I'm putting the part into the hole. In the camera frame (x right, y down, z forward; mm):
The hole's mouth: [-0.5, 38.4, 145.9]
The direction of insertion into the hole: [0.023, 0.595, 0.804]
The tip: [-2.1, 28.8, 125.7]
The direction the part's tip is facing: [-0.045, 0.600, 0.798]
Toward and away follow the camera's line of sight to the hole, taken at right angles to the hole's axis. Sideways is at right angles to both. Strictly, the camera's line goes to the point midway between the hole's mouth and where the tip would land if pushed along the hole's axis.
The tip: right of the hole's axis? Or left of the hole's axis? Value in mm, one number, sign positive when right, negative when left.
-1.4
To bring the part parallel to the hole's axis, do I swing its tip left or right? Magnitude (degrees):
right, 3.9 degrees
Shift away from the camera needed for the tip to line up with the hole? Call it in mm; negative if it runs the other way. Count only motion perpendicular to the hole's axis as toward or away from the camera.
4.2
